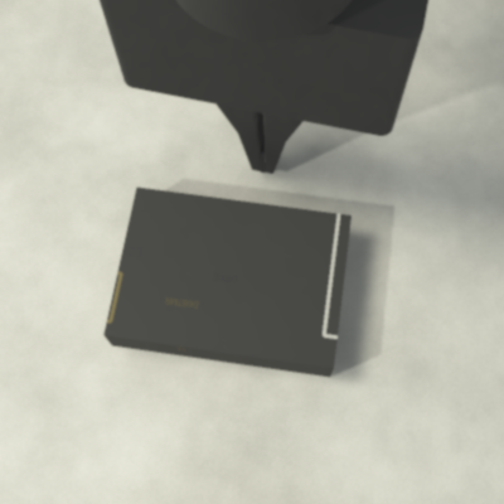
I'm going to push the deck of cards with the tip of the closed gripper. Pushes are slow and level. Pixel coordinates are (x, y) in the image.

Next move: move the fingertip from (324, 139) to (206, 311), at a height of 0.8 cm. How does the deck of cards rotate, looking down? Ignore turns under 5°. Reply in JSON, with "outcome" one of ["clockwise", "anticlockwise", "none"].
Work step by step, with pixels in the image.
In the image, it goes mostly down.
The center of mass is at (231, 280).
The push's line passes through the center of mass.
Pushing down, through the center of mass, slides it with almost no turn.
Answer: {"outcome": "none"}
